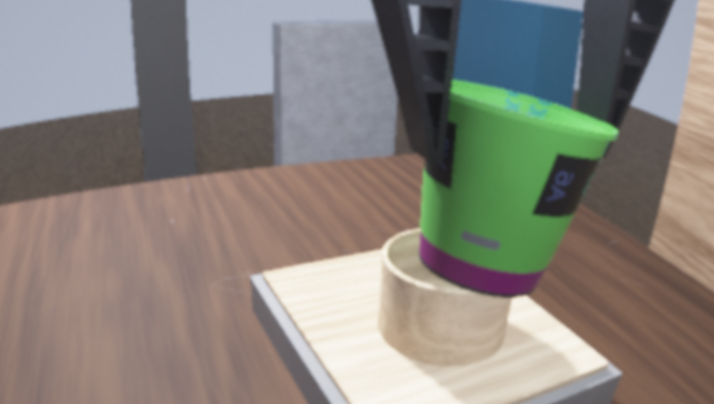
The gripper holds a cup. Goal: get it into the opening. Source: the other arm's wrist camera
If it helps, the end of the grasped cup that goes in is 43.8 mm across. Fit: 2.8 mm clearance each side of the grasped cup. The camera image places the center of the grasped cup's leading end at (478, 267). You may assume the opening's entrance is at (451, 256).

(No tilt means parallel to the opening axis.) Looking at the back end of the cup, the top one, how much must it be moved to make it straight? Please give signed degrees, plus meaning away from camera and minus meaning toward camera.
-5.2°
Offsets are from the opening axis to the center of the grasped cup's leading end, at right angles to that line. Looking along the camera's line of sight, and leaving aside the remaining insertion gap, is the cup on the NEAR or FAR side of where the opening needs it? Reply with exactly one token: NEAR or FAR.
NEAR
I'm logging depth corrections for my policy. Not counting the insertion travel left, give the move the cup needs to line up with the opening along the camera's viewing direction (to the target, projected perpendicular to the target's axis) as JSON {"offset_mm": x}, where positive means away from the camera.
{"offset_mm": 12.8}
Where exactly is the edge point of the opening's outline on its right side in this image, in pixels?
(514, 266)
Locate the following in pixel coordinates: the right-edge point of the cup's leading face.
(536, 283)
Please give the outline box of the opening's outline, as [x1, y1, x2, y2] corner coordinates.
[386, 229, 514, 290]
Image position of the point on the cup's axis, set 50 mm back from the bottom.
(514, 132)
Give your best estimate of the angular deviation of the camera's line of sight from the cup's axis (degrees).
68.2 deg
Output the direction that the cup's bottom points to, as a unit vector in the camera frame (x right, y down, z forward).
[-0.15, 0.87, 0.47]
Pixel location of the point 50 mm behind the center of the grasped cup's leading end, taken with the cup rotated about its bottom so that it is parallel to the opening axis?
(497, 131)
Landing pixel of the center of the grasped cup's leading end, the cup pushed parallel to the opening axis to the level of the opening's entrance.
(476, 276)
